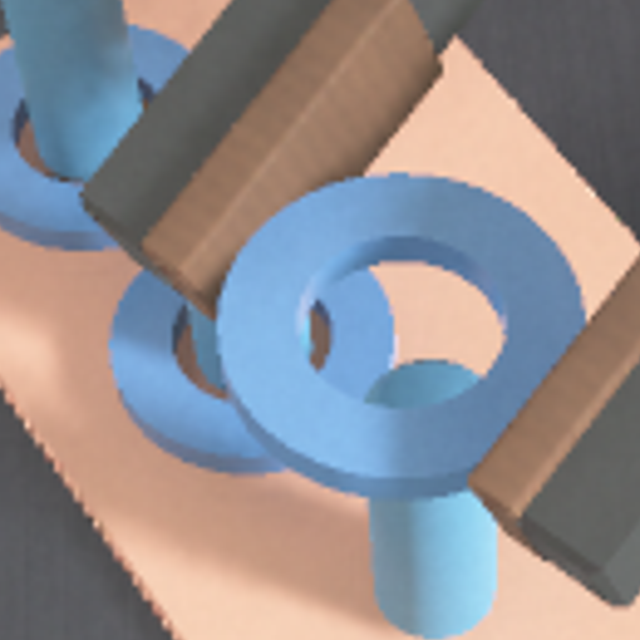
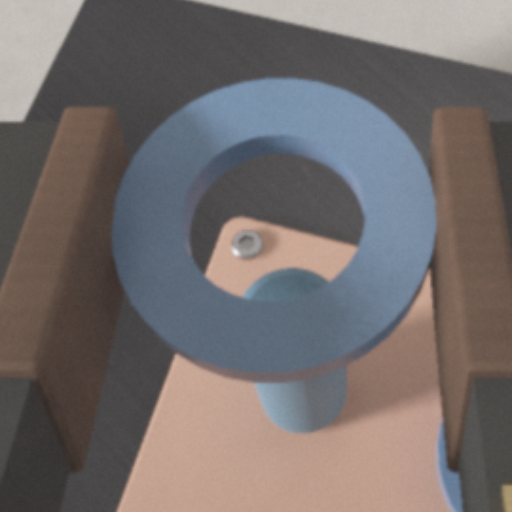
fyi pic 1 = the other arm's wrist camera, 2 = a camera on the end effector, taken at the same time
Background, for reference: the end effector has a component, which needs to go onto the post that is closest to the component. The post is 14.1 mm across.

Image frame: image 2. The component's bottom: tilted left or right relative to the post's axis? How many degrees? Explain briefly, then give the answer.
Bottom at (277, 230)
10 mm back along its center line: (267, 190)
If it were straight, that would be at (270, 190)
The difference has a component of 2.6 px left
At about 9.96 px/mm, that's 2.6 / 9.96 = 0.3 mm
Its rear end leans asin(0.3 / 10) = 2° that way, so its bottom points right
Answer: Right, 2°
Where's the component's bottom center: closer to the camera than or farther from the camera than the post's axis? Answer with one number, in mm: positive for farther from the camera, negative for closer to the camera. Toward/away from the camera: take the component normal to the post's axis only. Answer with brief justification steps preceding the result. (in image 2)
Image 2: bottom at (277, 230), post at (290, 315)
Image 1: bottom at (402, 346), post at (429, 406)
Let g be the gap along the axis, d the offset away from image 2's camera, and s the offset to the right in image 2
s ≈ 0.2 mm
In image 2 it looks 9.4 mm out along the axis: 0.33 g + 0.94 d = 9.4
In image 1 it looks 5.8 mm out along the axis: 0.55 g - 0.71 d + 0.43 s = 5.8
Solving: g = 16.0 mm, d = 4.4 mm
Answer: 4.4
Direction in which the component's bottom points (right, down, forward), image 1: [-0.02, 0.47, 0.88]
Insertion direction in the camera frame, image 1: [0.00, 0.49, 0.87]
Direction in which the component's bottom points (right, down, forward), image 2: [0.03, 0.43, 0.90]
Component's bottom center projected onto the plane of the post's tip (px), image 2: (286, 282)
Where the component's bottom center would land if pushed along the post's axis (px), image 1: (406, 437)
